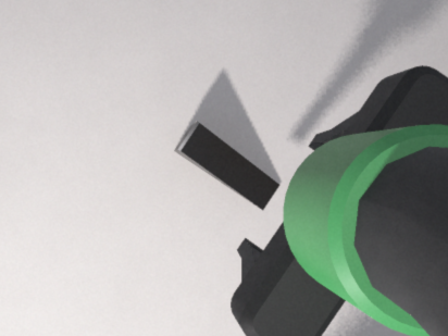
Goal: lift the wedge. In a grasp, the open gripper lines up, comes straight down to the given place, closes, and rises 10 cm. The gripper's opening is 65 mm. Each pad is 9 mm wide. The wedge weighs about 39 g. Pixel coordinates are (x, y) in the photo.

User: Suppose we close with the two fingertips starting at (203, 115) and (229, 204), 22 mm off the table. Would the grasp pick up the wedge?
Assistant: No
